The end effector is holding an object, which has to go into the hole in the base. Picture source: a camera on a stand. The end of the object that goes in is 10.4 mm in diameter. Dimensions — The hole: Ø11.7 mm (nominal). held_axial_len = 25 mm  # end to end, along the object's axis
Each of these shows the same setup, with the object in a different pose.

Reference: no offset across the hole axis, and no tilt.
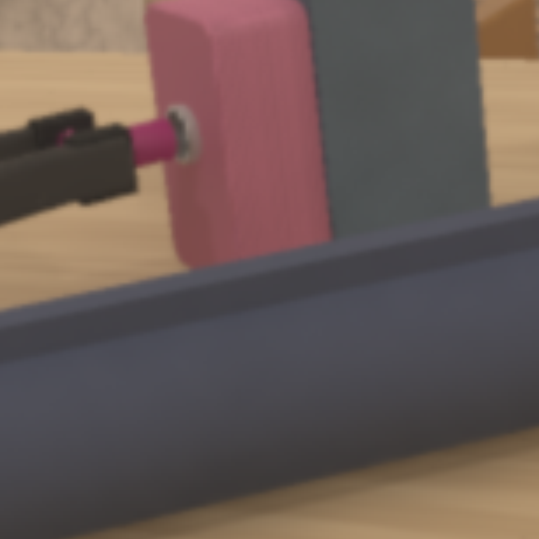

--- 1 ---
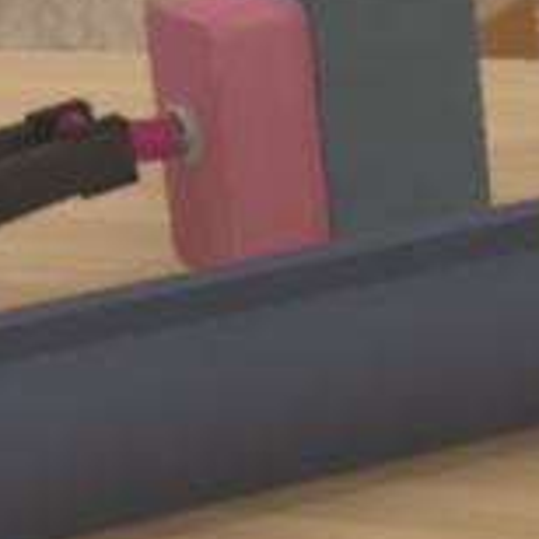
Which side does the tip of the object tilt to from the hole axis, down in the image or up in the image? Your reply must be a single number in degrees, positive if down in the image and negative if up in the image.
10
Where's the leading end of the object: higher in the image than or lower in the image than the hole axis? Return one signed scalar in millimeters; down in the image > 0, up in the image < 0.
0.0
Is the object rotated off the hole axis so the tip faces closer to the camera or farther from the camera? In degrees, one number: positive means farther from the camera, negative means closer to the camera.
4
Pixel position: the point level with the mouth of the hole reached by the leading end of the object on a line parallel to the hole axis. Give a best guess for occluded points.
(177, 136)
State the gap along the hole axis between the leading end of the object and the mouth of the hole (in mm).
3.3 mm

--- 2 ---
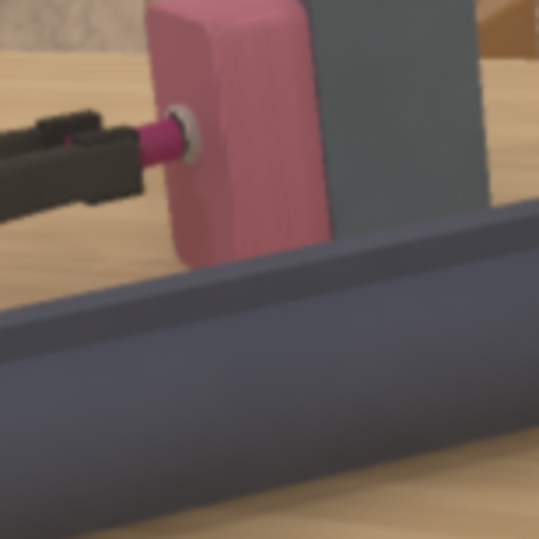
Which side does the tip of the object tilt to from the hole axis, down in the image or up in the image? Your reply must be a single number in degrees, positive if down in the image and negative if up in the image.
-2
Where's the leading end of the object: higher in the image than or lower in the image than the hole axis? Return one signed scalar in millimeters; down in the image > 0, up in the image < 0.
0.3
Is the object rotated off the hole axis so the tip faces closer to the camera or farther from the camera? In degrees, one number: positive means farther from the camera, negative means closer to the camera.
-1
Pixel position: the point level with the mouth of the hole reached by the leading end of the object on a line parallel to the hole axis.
(174, 138)
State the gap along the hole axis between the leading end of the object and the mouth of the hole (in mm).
0.4 mm

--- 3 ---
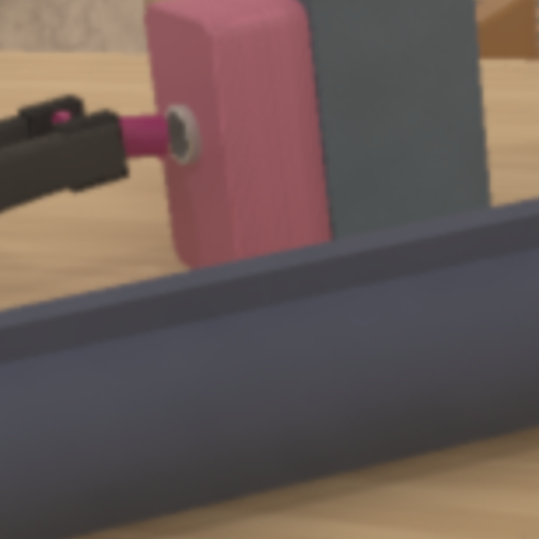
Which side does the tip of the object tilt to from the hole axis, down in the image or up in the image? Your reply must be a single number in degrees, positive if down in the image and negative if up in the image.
9
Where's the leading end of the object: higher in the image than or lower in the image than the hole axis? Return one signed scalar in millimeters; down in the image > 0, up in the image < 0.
-1.1
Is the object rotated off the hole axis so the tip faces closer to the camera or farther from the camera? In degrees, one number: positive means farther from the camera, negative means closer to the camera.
-6
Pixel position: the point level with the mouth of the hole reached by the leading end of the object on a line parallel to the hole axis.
(168, 133)
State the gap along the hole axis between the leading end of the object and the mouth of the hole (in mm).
1.6 mm

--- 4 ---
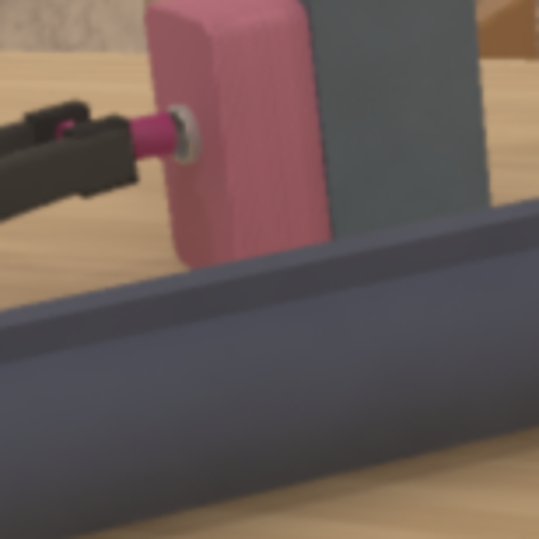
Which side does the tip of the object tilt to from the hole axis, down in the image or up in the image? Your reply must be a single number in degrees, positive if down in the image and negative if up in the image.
2
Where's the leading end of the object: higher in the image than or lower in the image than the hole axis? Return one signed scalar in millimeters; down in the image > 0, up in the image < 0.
-1.3
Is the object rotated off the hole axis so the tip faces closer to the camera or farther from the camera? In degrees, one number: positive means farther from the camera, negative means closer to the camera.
-2
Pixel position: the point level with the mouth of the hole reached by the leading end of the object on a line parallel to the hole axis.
(177, 130)
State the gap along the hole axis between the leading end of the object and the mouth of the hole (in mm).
2.6 mm

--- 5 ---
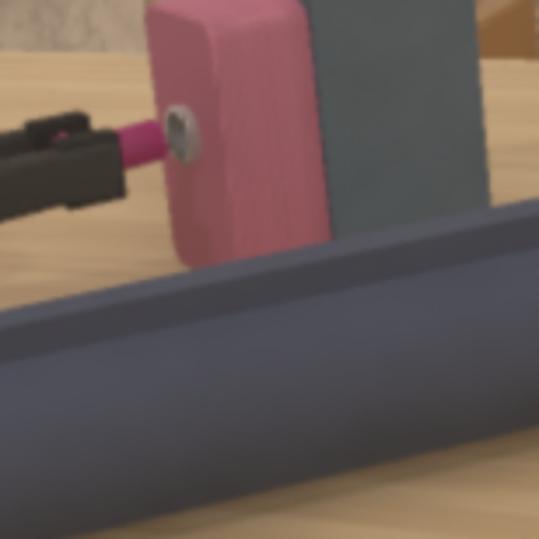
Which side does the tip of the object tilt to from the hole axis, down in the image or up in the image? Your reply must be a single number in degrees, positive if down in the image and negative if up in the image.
-2
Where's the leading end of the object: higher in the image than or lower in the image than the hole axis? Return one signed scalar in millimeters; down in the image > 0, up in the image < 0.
-0.4
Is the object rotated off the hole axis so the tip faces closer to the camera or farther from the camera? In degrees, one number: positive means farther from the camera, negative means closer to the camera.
6
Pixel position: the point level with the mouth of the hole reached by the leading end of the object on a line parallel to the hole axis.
(174, 135)
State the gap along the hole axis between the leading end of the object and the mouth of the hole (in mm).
5.0 mm

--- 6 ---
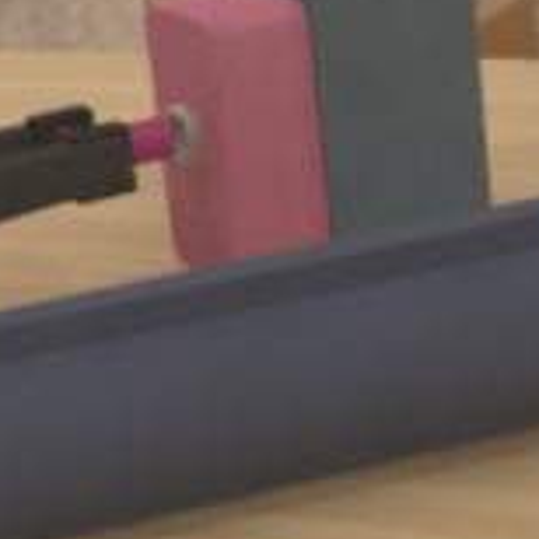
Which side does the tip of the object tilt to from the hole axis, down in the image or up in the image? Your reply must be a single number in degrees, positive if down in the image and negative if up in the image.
0
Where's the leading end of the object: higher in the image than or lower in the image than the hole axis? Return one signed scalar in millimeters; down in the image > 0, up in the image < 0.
-0.6
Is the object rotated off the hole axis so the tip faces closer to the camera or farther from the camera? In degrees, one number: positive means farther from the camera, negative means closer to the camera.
0
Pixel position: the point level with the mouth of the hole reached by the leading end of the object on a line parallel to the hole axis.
(189, 130)
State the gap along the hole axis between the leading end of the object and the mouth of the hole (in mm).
5.9 mm

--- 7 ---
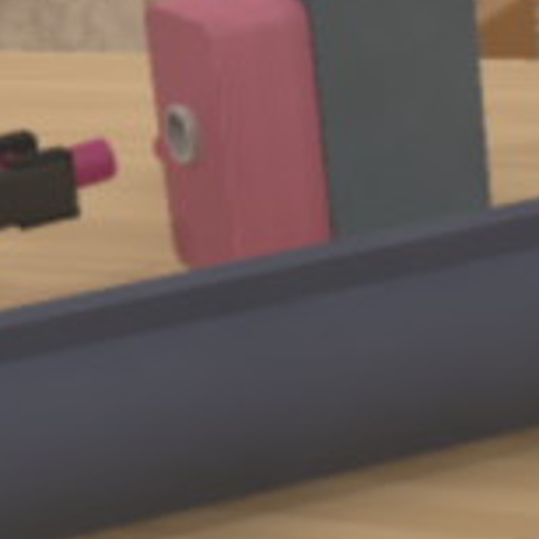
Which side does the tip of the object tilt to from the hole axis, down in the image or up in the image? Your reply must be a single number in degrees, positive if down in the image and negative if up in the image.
-2
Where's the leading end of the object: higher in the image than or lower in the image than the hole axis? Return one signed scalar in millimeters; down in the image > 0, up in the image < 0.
1.1
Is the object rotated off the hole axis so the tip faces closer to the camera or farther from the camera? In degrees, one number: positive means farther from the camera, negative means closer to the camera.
7
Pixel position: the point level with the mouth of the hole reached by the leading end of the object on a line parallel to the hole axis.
(174, 141)
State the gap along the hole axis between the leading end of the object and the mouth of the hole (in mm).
18.4 mm
